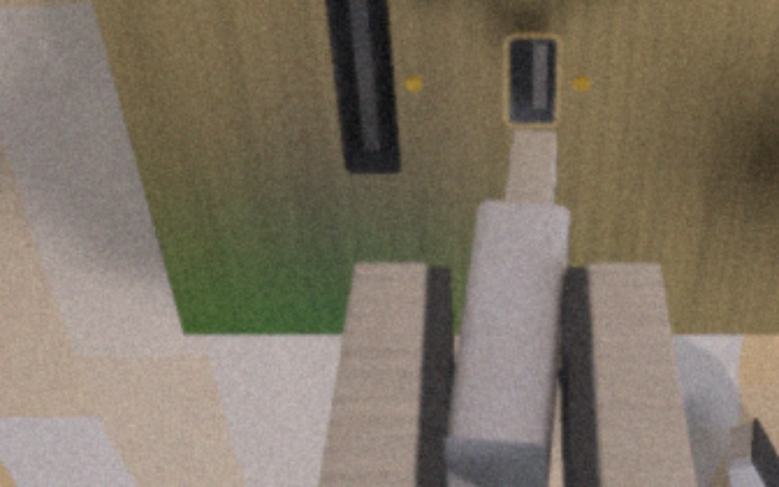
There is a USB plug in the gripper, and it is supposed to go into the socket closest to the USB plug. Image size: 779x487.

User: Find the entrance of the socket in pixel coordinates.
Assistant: (532, 82)

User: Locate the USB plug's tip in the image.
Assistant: (534, 166)

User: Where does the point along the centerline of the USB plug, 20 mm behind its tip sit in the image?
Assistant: (516, 322)

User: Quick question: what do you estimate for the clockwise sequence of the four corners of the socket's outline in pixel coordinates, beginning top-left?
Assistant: (508, 38), (557, 38), (554, 123), (508, 123)

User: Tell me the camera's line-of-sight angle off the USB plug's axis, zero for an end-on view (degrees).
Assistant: 50

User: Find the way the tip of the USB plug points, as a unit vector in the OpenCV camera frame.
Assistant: [0.10, -0.74, 0.66]

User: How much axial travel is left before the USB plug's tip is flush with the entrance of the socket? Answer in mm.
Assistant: 10.1 mm

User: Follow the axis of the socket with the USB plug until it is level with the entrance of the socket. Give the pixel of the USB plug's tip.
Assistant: (533, 102)

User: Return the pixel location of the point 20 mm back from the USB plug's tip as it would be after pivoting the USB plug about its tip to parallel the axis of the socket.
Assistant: (537, 314)

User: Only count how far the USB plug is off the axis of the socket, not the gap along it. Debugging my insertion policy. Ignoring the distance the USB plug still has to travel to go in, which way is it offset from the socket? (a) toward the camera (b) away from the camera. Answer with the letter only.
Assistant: b

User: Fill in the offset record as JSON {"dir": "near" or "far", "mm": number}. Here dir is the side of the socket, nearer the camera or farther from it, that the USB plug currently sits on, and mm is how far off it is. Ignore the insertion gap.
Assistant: {"dir": "far", "mm": 3.0}

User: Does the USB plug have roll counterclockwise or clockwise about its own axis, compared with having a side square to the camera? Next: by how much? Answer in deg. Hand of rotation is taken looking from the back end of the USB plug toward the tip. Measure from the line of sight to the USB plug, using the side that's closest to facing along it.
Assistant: 4° counterclockwise

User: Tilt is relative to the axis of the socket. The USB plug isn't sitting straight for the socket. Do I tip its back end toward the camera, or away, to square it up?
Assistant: Toward

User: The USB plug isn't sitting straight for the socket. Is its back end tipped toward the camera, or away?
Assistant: Away

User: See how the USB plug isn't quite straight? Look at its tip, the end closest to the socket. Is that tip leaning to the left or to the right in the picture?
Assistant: Right
